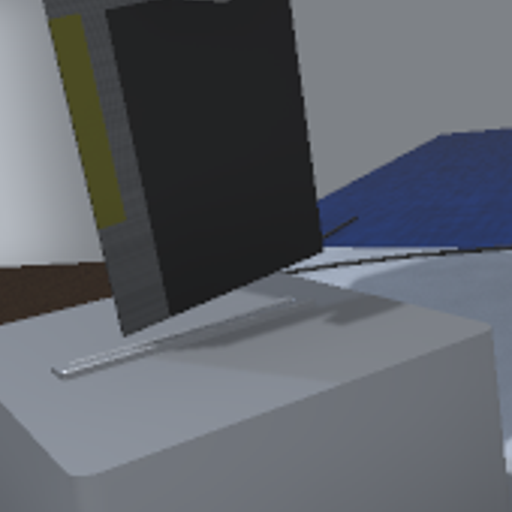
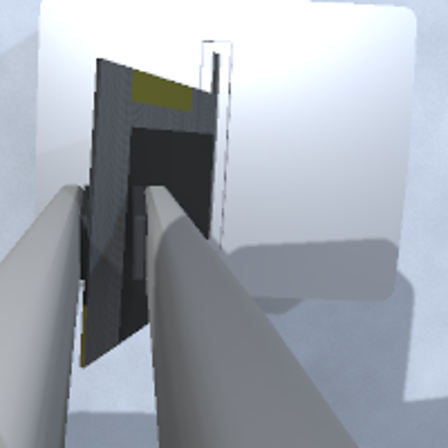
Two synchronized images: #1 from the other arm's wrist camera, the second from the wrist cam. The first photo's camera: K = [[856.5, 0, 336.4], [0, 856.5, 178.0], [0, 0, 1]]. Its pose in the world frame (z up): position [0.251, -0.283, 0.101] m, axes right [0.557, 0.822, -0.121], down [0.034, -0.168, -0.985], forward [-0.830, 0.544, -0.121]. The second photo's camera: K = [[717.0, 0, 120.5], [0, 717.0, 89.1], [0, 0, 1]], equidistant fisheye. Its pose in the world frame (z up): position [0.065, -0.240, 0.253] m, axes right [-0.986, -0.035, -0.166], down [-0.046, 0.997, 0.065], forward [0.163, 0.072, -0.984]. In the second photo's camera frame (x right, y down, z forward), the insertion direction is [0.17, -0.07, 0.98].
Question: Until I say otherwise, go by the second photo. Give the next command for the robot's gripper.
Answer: Tilt the held card's rear end 11° to the right and 8° toward the bottom of the picture, pivoting on its tip. Move the held card 0.0110 m toward the top of the picture. Then push it straight in.
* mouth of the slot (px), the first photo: (191, 328)
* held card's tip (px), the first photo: (230, 291)
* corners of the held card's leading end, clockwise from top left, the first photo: (128, 334), (317, 253), (320, 254), (130, 335)
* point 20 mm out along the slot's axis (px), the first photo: (178, 243)
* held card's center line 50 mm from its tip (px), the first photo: (192, 85)
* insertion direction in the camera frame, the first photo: [0.12, 0.99, 0.12]
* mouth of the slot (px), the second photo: (212, 148)
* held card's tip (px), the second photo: (209, 189)
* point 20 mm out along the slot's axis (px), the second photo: (209, 159)
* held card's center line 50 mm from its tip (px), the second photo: (155, 202)
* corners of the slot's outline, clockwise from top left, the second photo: (213, 56), (218, 57), (209, 236), (204, 236)
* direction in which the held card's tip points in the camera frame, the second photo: [0.35, 0.08, 0.93]
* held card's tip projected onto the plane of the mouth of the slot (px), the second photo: (210, 185)
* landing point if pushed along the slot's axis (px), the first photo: (233, 316)
